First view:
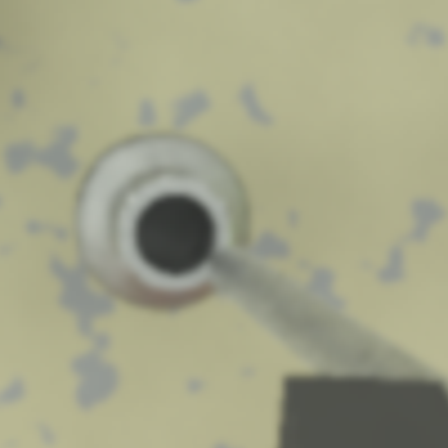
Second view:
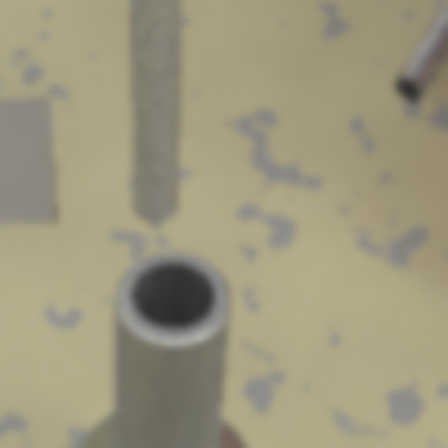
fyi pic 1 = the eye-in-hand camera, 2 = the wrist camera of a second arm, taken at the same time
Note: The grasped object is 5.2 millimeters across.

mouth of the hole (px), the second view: x=173, y=295
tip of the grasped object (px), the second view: x=155, y=205
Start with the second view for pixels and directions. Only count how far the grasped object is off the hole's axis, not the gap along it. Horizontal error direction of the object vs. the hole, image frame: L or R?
L
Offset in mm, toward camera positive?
-6 mm
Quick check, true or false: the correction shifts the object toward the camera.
True
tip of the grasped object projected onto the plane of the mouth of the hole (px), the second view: x=153, y=250
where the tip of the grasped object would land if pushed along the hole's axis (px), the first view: x=227, y=265
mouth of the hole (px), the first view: x=175, y=234
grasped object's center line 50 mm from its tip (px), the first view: x=306, y=324
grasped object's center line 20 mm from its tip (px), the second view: x=155, y=73
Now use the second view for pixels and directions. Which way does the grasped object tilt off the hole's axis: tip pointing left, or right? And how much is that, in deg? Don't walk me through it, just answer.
right, 1°
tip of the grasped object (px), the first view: x=232, y=270
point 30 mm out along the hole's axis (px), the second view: x=182, y=115
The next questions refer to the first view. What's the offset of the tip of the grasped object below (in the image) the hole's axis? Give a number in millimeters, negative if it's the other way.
3
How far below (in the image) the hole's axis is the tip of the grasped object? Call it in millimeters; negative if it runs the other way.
3
